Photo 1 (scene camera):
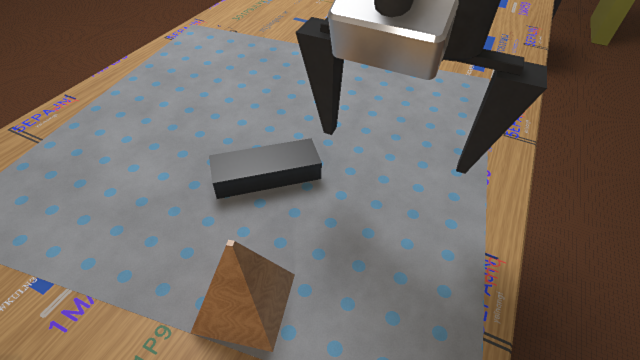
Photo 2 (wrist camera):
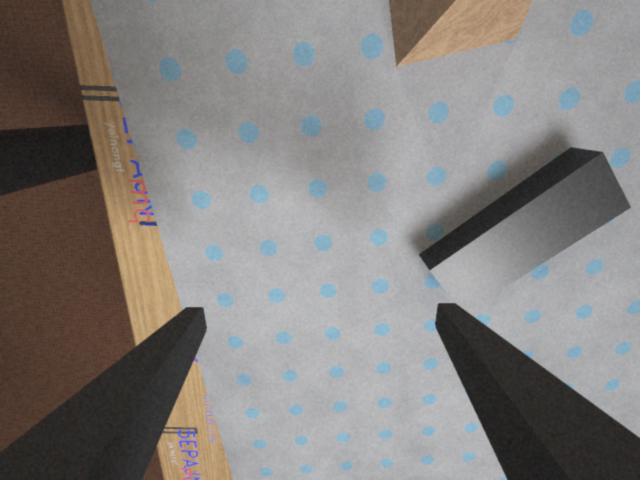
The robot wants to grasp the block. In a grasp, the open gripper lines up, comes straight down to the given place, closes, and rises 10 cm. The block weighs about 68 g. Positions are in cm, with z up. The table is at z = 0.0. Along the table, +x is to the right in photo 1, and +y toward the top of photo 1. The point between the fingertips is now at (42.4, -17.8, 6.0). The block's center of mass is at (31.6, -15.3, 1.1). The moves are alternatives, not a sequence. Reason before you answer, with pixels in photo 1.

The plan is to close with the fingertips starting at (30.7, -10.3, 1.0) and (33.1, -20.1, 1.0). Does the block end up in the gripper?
Open fingertips: (261, 134) and (278, 208)
Their height above the table: 1.0 cm
Way in: clear.
The fingers overlap it by 1.2 cm from their tips.
Width at the pads: 3.5 cm
Once gripped, the pads press on it head-on.
Weight: about 68 g
Center of mass: (266, 167), 0.3 cm horizontally from the middle of where it's gripped
The pads can hold that.
Answer: Yes

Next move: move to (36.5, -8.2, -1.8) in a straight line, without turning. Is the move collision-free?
Path of the gripper's tip: (392, 148) to (317, 141)
Height above the table: 6.0 cm to -1.8 cm
After 10.8 cm, a finger hits the table at (288, 127).
Answer: No

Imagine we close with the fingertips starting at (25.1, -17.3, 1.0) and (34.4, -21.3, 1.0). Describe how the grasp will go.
Open fingertips: (191, 182) and (293, 219)
Their height above the table: 1.0 cm
Way in: clear.
The fingers overlap it by 1.2 cm from their tips.
They meet a corner or a slope.
That's too steep for friction to hold.
Answer: It slips out as the fingers close.

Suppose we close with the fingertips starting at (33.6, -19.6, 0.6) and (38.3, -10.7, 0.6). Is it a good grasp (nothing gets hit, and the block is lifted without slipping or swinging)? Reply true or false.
Open fingertips: (284, 206) and (335, 140)
Their height above the table: 0.6 cm
Way in: clear.
The fingers overlap it by 1.5 cm from their tips.
They meet a corner or a slope.
That's too steep for friction to hold.
Answer: false

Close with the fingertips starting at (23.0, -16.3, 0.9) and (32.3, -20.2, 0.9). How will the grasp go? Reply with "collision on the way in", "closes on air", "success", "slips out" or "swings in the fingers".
Open fingertips: (170, 174) and (268, 210)
Their height above the table: 0.9 cm
Way in: clear.
The fingers overlap it by 1.2 cm from their tips.
They meet a corner or a slope.
That's too steep for friction to hold.
Answer: slips out

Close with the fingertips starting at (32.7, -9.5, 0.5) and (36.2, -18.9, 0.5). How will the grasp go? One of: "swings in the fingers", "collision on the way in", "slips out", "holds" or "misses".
Open fingertips: (282, 132) and (314, 202)
Their height above the table: 0.5 cm
Way in: clear.
The fingers overlap it by 1.7 cm from their tips.
Width at the pads: 3.6 cm
Once gripped, the pads press on it head-on.
Weight: about 68 g
Center of mass: (266, 167), 3.1 cm horizontally from the middle of where it's gripped
The pads can hold that.
Answer: holds

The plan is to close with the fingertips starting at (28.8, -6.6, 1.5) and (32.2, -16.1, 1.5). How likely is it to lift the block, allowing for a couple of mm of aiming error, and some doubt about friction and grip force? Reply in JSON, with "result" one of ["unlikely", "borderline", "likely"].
Open fingertips: (247, 107) and (271, 170)
Their height above the table: 1.5 cm
Way in: a finger hits the block at (276, 164).
Answer: {"result": "unlikely"}
